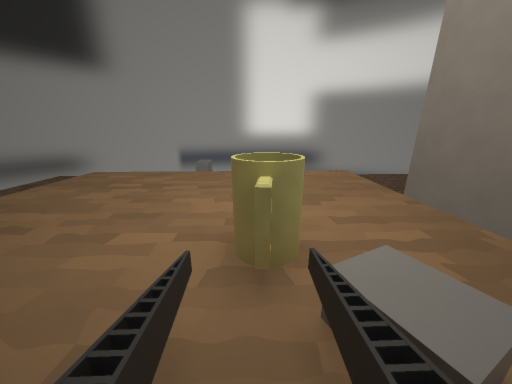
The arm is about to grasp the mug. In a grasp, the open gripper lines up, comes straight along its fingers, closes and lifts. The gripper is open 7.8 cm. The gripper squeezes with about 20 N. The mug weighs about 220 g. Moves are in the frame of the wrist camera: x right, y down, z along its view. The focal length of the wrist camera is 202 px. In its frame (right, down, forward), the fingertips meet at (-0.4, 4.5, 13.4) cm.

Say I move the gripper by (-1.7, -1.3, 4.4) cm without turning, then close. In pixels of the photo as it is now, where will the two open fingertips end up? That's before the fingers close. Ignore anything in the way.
(187, 228) and (276, 227)

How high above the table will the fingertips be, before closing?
4.5 cm

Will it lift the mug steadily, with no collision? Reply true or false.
true

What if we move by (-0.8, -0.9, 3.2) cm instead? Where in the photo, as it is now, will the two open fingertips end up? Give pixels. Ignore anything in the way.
(193, 236) and (288, 235)

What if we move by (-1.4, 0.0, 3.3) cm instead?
(186, 247) and (281, 245)
